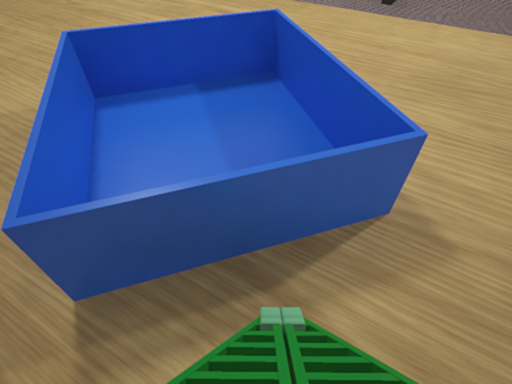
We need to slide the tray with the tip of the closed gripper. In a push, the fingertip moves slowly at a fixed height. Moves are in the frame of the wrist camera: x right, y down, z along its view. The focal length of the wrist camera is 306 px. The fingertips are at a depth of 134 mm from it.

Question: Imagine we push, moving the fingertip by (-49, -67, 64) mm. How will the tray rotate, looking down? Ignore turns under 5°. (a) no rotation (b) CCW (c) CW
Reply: c

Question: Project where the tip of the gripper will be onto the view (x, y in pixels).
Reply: (196, 179)

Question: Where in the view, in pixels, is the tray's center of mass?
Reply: (207, 123)

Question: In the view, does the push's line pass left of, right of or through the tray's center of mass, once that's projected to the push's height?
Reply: Left of it

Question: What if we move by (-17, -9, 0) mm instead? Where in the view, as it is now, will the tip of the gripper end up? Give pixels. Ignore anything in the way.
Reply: (241, 306)
